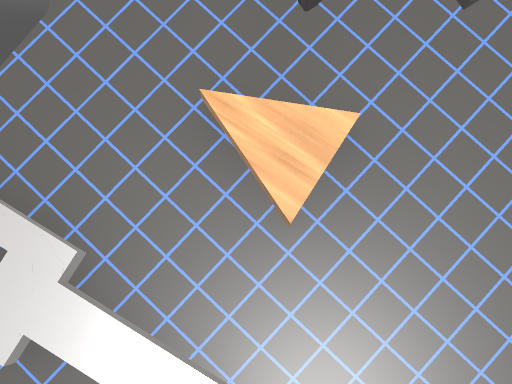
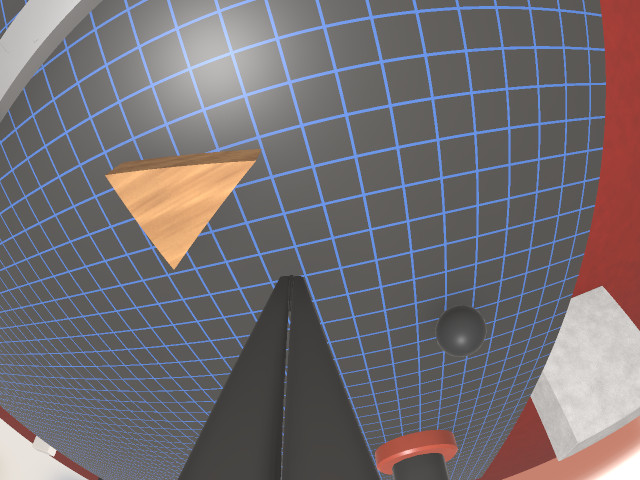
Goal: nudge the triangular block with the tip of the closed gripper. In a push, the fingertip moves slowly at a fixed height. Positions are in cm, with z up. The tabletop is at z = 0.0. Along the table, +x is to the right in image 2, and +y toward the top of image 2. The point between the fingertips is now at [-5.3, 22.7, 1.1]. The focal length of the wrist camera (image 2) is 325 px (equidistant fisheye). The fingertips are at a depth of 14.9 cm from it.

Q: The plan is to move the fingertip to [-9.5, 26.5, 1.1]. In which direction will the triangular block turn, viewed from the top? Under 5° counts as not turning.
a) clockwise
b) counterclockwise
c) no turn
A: c
